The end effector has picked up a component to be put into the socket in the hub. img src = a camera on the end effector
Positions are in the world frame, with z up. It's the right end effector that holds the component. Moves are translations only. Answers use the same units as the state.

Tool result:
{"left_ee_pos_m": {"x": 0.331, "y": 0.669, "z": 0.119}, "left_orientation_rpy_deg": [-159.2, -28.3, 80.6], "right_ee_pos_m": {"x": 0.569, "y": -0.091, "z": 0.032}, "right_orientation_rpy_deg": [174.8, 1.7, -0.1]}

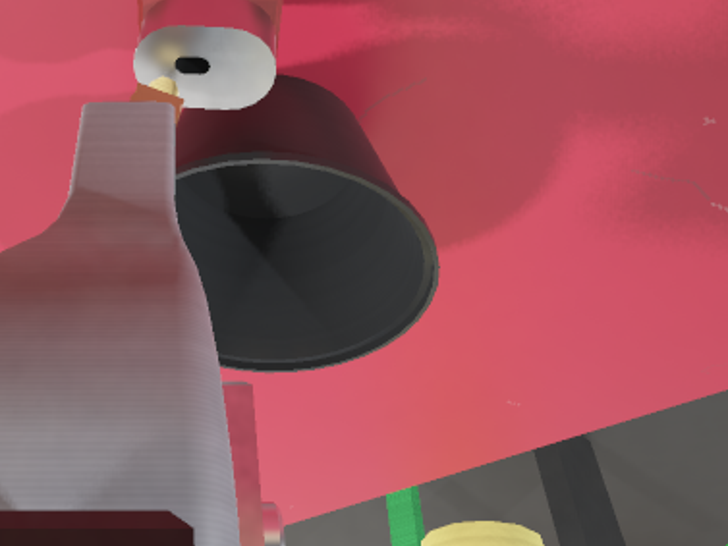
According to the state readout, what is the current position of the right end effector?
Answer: {"x": 0.569, "y": -0.091, "z": 0.032}
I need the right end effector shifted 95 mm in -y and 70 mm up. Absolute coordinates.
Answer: {"x": 0.569, "y": -0.186, "z": 0.102}
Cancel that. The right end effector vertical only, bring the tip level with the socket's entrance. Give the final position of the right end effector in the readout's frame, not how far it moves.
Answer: {"x": 0.569, "y": -0.091, "z": 0.030}
